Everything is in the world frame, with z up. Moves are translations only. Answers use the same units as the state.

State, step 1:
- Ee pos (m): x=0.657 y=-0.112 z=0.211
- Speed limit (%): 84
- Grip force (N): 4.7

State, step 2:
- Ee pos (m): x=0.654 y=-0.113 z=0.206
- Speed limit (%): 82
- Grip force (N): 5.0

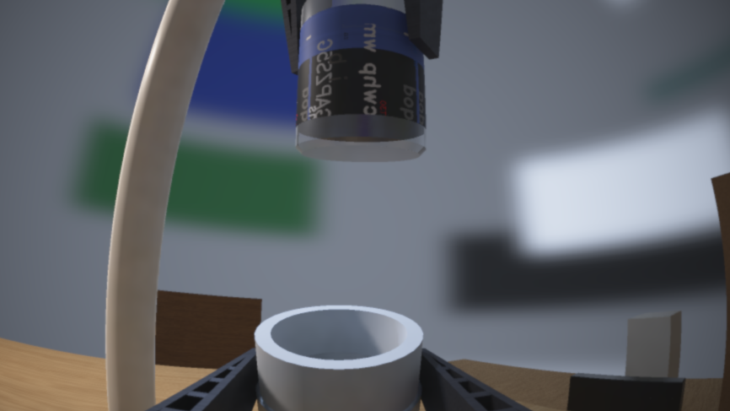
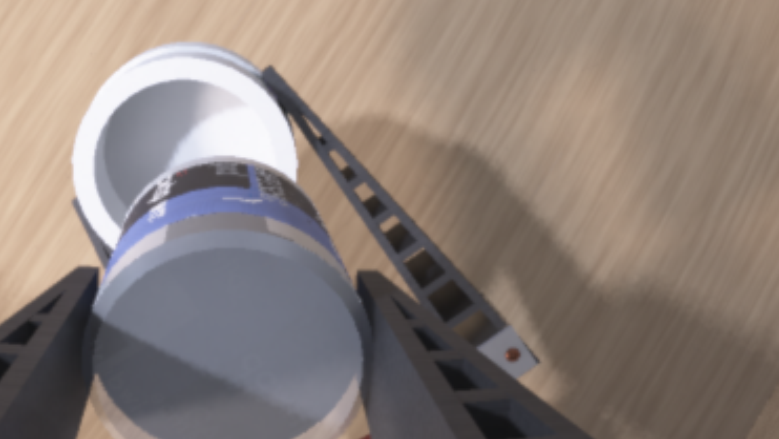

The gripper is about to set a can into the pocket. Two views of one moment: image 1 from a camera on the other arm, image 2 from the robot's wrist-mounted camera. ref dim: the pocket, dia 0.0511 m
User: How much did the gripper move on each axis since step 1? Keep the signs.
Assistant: x=-0.003 y=-0.001 z=-0.005
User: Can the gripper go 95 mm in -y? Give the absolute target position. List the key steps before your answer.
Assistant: Now at x=0.654 y=-0.113 z=0.206
Move by x=0.000 y=-0.095 z=0.000
x: 0.654 + 0.000 = 0.654
y: -0.113 - 0.095 = -0.208
z: 0.206 + 0.000 = 0.206
=> x=0.654 y=-0.208 z=0.206
